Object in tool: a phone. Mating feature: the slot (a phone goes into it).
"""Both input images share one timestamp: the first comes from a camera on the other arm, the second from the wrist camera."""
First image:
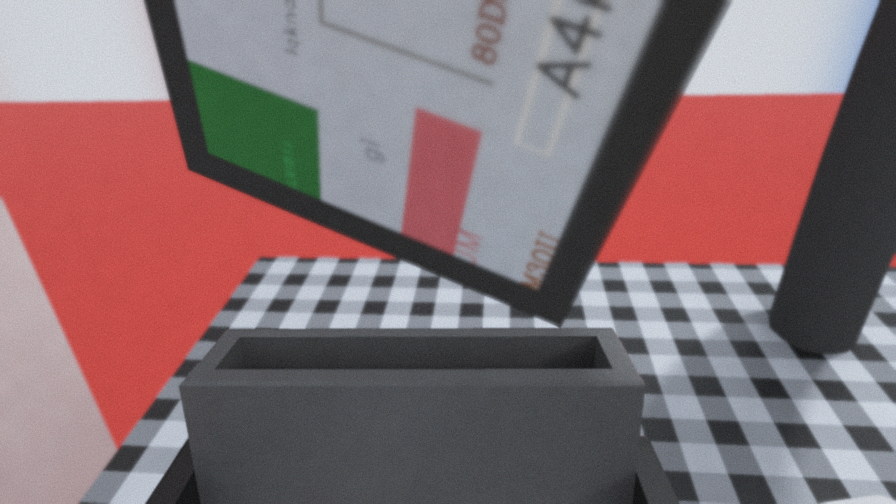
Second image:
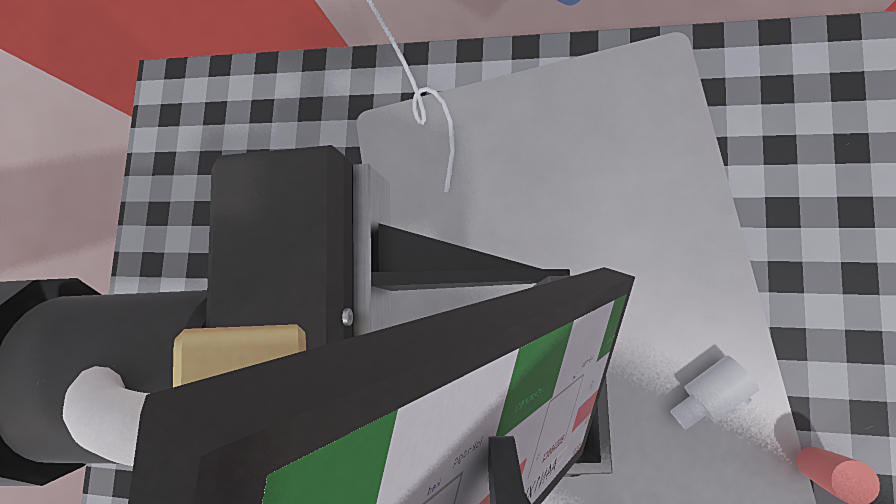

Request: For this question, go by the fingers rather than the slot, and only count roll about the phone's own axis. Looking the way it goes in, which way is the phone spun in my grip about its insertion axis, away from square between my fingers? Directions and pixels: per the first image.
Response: Clockwise

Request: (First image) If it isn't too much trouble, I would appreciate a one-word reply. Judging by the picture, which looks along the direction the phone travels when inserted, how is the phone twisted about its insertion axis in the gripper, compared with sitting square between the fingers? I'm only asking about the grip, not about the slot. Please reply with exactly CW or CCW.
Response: CW

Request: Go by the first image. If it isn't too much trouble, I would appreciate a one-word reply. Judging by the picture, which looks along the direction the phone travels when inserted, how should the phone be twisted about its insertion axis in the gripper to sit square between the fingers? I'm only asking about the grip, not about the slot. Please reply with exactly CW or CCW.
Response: CCW

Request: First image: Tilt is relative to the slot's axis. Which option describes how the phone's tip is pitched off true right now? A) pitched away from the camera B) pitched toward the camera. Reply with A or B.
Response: A

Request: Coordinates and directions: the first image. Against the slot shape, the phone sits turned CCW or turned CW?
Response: CW

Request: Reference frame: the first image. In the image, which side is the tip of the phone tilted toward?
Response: Left

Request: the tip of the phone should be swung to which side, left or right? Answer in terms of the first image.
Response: right

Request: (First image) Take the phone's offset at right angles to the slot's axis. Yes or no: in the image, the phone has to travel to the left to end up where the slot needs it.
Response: No

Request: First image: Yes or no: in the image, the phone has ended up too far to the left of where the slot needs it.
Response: Yes
